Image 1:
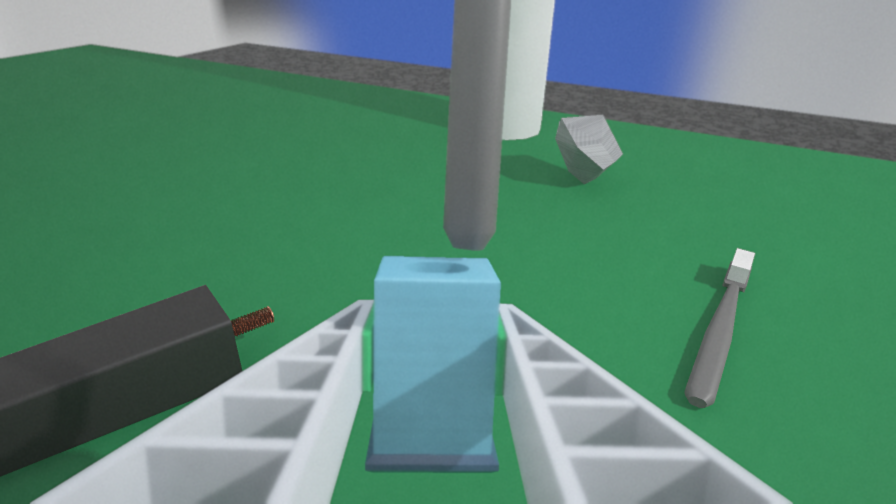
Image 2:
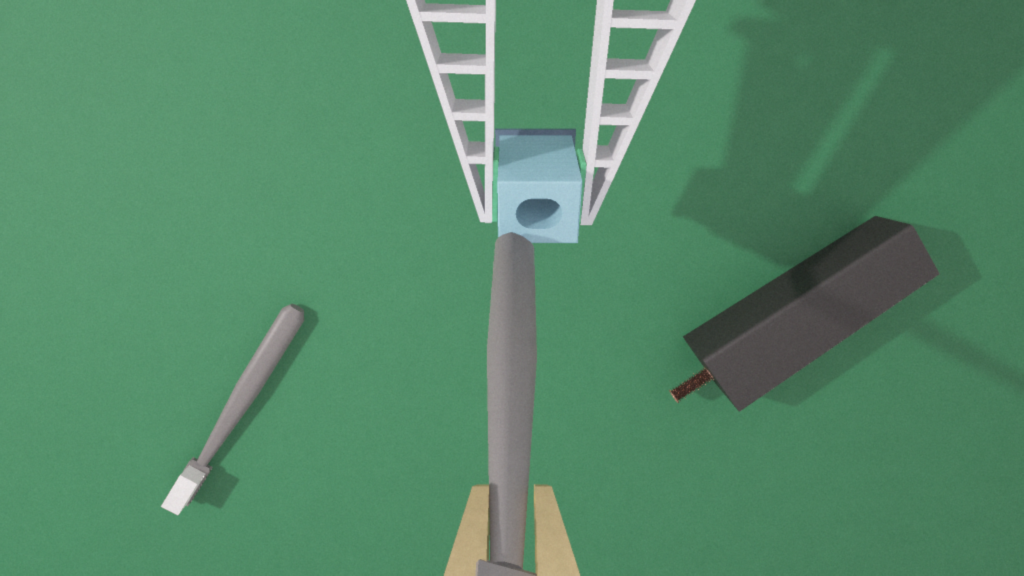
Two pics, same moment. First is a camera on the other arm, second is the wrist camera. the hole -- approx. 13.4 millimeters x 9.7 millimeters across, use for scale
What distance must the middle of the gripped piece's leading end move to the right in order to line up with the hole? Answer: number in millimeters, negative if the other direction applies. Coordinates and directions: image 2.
7.2
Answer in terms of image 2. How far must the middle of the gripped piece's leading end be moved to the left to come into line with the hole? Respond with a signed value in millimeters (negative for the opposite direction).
-7.2
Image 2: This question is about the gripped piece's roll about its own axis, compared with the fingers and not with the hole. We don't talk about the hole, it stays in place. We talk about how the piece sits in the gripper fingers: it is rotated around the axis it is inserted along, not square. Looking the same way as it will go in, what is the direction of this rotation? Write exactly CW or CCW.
CW
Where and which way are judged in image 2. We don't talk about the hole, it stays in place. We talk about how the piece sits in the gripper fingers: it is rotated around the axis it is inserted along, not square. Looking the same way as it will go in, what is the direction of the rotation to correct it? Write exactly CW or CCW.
CCW
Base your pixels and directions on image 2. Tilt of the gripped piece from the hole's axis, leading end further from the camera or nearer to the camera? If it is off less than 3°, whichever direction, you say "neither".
neither
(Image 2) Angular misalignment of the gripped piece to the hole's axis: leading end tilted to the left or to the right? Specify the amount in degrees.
1° right
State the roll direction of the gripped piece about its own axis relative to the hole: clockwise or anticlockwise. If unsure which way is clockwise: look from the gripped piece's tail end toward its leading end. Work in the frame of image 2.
clockwise
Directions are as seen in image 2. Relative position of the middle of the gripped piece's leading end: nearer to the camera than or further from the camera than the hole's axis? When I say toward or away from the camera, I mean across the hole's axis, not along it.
further
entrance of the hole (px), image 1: [436, 267]
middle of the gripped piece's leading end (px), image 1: [468, 247]
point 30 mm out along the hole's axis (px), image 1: [441, 116]
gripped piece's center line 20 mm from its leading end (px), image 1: [473, 154]
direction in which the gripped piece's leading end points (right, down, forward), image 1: [-0.05, 0.98, 0.19]
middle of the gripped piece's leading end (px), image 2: [515, 240]
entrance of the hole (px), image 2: [539, 213]
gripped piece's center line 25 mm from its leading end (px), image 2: [513, 290]
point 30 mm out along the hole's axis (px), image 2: [543, 270]
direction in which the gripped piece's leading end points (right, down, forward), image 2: [0.02, -0.58, 0.82]
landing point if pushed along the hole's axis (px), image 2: [514, 235]
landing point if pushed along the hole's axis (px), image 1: [467, 260]
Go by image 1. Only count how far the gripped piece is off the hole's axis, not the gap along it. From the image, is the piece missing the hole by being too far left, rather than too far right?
No
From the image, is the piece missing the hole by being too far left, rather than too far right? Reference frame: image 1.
No
